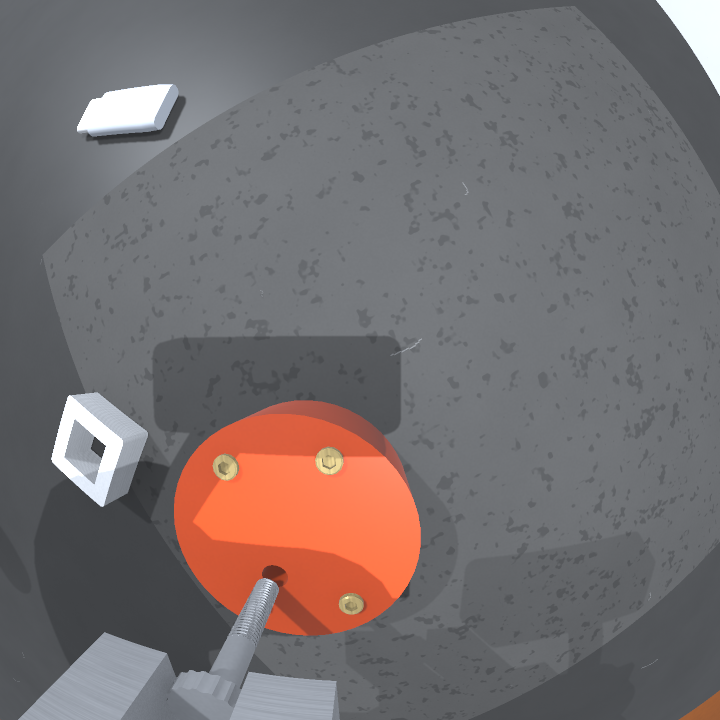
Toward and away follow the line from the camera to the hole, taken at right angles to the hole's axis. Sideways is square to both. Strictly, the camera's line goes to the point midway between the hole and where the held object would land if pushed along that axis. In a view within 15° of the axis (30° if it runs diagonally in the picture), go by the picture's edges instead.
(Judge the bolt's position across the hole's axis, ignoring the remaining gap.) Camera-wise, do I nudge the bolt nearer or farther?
nearer

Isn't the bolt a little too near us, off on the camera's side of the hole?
No

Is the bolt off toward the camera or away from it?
away
